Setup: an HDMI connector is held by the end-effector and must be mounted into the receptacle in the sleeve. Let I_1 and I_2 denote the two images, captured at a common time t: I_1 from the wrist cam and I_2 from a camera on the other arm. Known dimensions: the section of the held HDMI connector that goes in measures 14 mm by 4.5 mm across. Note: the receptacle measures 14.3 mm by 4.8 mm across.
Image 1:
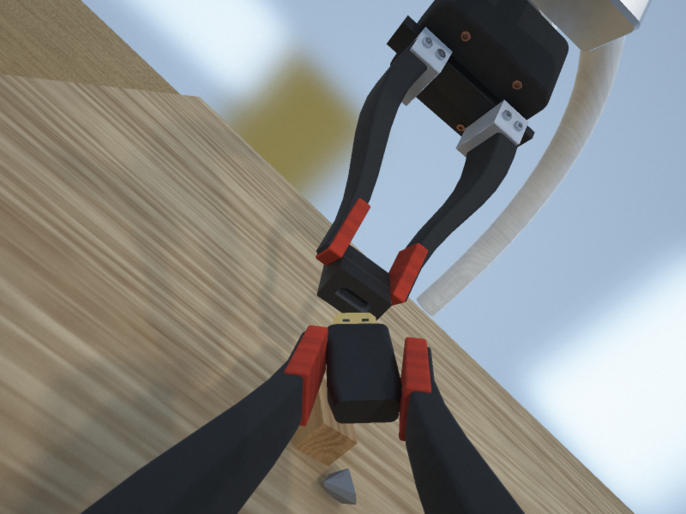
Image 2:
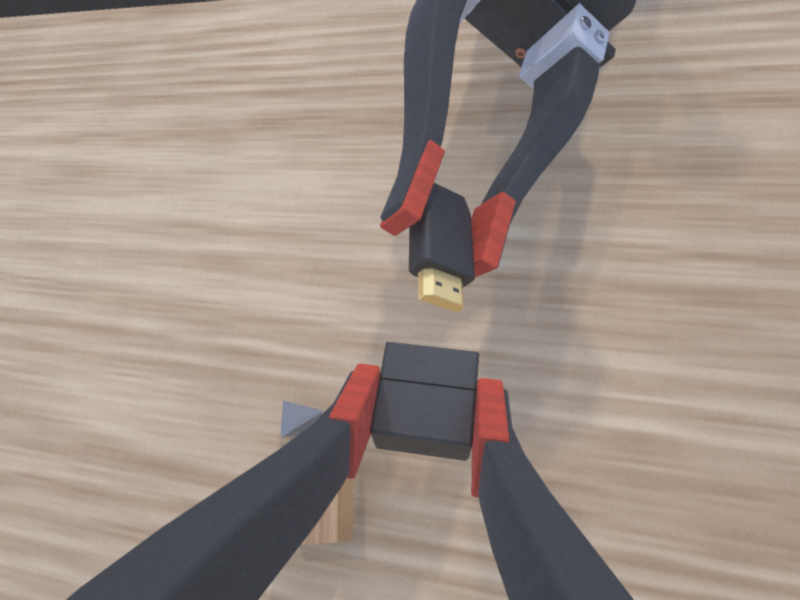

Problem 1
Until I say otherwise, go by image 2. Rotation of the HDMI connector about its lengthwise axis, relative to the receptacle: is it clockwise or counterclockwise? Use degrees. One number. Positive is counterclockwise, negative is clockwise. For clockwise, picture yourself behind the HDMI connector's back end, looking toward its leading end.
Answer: +35.9

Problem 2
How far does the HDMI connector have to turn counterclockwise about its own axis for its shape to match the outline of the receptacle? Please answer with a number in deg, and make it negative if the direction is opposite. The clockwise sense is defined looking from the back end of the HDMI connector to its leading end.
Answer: -35.9

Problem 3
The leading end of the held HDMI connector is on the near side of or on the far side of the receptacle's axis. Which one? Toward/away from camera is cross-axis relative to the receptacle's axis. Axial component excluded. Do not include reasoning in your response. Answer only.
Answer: near side

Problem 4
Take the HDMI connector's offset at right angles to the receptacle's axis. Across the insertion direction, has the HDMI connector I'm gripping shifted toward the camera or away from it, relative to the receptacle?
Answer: It has shifted toward the camera.

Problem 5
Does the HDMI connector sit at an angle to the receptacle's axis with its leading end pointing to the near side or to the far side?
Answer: far side

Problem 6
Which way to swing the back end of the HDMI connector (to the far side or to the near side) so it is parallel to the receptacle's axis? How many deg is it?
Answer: far side, 2.0 degrees

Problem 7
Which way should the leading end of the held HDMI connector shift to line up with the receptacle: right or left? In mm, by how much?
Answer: left, 1.1 mm
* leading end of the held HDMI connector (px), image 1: (354, 317)
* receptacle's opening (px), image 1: (354, 299)
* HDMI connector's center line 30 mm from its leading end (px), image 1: (363, 385)
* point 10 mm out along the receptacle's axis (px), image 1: (352, 315)
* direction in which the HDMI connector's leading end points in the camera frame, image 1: [-0.06, -0.48, 0.87]
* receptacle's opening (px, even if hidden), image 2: (431, 358)
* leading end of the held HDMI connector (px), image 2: (443, 303)
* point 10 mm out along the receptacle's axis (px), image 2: (436, 326)
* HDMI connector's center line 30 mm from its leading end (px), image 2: (440, 218)
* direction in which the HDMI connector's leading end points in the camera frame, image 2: [-0.02, 0.87, -0.49]
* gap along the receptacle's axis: 16.1 mm
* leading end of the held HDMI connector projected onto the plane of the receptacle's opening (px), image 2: (436, 354)
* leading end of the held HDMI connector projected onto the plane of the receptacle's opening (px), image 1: (356, 292)
